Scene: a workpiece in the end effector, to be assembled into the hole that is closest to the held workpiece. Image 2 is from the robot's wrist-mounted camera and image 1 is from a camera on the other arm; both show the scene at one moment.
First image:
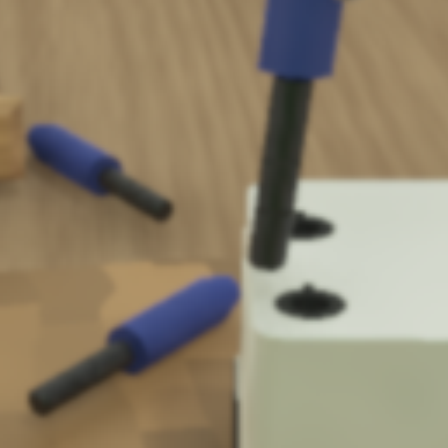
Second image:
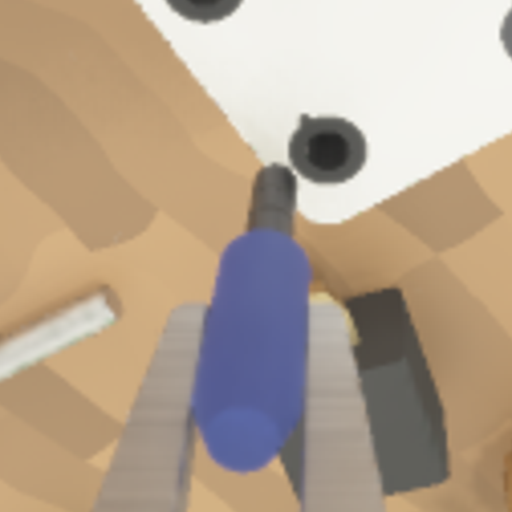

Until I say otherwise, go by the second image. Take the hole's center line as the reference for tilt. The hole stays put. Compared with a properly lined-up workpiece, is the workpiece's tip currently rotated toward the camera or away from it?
The tip is rotated 9.7° away from the camera.

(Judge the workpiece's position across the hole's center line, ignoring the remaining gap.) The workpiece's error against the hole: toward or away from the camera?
Away

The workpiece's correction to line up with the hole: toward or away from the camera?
Toward

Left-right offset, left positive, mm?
7 mm

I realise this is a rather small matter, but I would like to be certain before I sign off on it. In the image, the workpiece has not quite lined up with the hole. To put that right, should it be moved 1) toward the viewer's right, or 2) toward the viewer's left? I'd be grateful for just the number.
1
